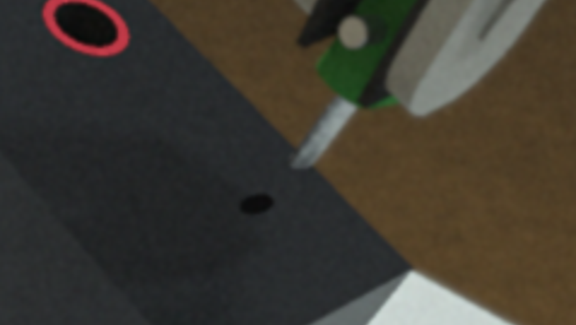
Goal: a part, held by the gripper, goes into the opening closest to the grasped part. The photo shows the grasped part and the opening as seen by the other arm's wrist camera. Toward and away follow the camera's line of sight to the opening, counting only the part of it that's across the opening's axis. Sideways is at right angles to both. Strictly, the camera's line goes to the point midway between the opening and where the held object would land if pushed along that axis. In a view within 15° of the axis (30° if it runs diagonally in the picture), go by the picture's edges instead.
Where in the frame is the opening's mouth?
(256, 204)

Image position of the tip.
(300, 161)

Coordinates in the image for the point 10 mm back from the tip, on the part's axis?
(370, 70)

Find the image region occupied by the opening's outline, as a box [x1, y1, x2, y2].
[239, 193, 274, 214]

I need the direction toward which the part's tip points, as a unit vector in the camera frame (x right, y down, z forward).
[-0.42, 0.66, 0.62]

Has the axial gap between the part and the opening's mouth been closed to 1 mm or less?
no

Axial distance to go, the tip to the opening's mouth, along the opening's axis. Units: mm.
8 mm

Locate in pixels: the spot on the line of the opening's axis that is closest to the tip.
(295, 144)

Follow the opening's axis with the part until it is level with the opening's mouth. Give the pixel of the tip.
(260, 221)

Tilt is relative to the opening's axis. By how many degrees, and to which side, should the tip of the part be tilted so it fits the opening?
4° to the right

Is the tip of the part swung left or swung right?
It's swung left.

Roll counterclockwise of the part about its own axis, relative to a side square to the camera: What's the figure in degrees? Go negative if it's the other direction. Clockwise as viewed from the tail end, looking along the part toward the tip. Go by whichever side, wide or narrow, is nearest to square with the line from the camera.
-20

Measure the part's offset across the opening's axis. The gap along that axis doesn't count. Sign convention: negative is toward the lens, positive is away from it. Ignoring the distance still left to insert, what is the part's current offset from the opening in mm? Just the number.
-2

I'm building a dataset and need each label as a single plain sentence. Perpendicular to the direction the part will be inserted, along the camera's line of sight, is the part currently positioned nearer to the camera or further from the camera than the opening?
It is positioned nearer to the camera.

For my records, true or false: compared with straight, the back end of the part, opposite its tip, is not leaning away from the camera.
False

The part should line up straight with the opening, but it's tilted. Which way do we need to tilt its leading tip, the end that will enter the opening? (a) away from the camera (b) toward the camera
a
